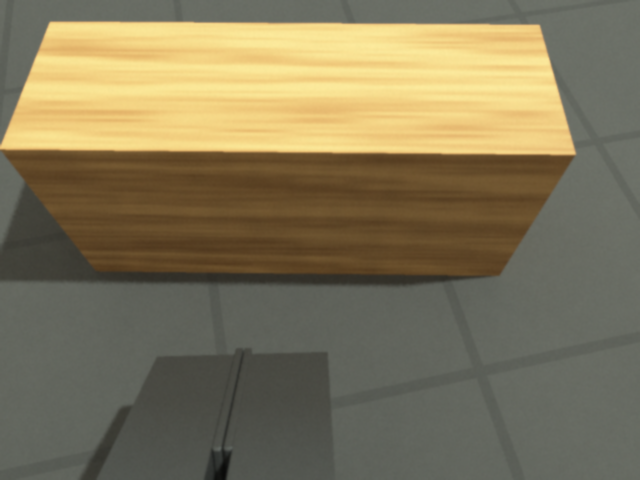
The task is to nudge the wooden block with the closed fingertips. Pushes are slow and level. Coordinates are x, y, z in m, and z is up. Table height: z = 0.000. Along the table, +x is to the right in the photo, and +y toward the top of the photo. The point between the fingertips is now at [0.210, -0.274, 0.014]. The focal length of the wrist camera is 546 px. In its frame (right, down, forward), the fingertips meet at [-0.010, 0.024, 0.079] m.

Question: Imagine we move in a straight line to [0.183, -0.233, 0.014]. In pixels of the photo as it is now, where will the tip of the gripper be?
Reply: [115, 173]

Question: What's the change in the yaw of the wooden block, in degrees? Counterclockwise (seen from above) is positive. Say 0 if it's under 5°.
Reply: -23

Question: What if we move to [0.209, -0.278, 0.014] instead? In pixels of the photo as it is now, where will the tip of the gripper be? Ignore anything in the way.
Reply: [240, 430]

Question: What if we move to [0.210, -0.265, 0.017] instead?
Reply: [249, 336]
